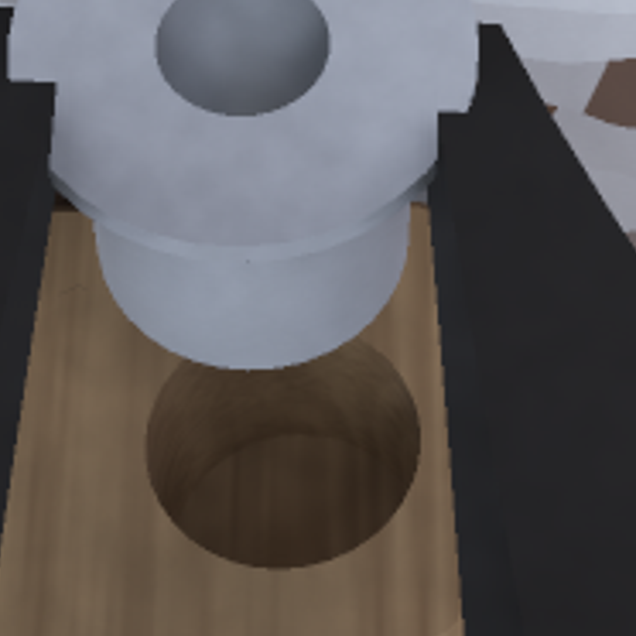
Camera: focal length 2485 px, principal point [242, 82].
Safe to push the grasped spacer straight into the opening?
No. Swing the grasped spacer's rear end 3° left, pivoting on its leading end. Then slide it straight in.
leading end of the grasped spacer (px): [252, 231]
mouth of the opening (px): [282, 439]
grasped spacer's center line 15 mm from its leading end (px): [246, 119]
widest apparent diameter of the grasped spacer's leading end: 311 px
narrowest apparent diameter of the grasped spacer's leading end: 266 px
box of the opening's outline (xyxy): [145, 319, 419, 568]
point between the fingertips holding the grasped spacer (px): [247, 47]
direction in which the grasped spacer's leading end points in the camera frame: [0.03, 0.56, 0.82]
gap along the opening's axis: 34.6 mm
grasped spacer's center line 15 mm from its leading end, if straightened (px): [236, 119]
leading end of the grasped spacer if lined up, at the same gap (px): [251, 231]
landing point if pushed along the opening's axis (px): [283, 439]
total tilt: 3°
